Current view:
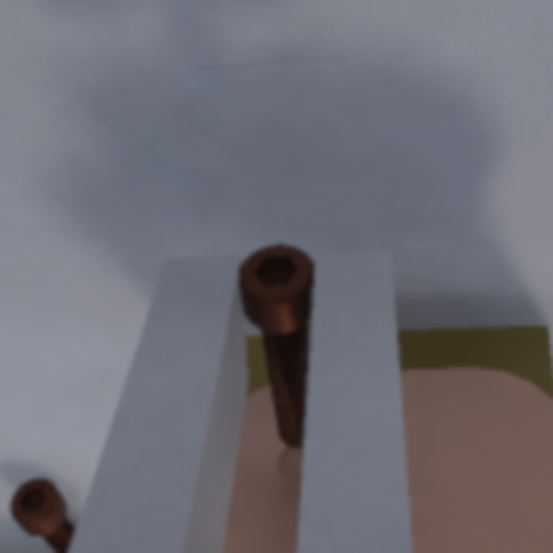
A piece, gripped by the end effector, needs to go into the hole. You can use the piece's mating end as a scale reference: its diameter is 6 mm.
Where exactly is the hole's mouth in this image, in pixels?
(303, 457)

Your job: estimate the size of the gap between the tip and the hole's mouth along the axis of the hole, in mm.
7.8

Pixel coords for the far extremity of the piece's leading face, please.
(298, 412)

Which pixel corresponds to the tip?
(300, 431)

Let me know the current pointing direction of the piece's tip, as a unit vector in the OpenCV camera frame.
[0.05, 0.75, 0.66]

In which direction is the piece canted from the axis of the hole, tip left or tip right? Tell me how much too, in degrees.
1° right

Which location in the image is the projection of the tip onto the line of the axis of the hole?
(300, 431)

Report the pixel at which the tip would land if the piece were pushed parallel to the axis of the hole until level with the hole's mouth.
(303, 457)

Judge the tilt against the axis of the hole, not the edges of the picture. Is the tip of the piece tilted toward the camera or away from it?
toward

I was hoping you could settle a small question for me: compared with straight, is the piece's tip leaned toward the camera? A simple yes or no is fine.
Yes

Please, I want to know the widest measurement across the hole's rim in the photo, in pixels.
48

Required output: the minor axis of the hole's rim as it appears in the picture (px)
44

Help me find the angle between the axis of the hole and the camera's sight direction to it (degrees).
25
